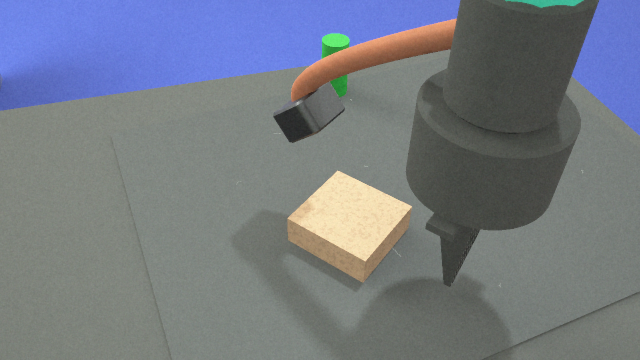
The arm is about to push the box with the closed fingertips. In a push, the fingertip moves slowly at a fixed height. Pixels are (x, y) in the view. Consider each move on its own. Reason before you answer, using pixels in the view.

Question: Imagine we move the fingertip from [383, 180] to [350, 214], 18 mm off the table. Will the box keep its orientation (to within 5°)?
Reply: Center of mass: [349, 223]
Looking along the push, its line passes 1 mm right of the center of mass.
That leaves almost no lever to turn it.
Answer: Yes

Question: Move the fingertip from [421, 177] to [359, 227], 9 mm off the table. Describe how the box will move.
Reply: Center of mass: [349, 223]
Looking along the push, its line passes 7 mm left of the center of mass.
Pushing on the left turns it clockwise.
Answer: It slides, and turns clockwise by about 10° (seen from above).
